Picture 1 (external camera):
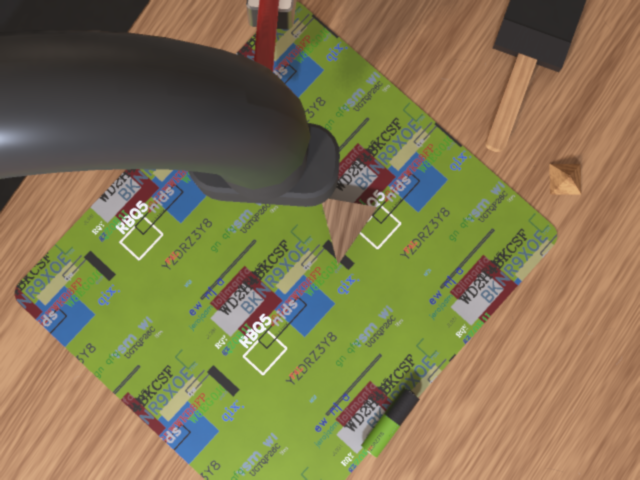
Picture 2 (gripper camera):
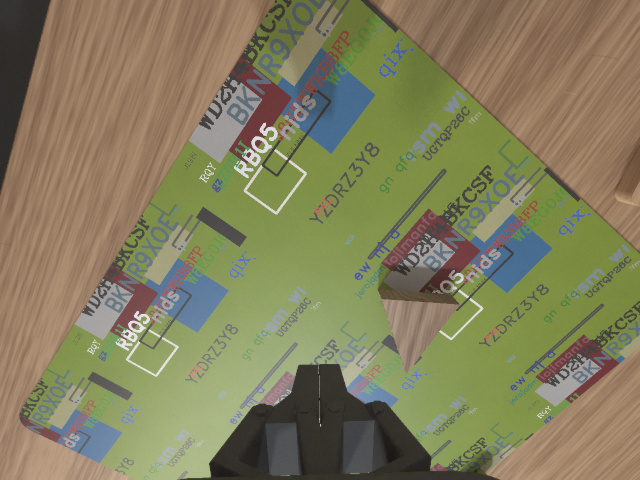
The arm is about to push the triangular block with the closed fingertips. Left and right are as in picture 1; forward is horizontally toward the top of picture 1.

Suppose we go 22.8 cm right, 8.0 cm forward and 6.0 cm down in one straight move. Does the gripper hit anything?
No.
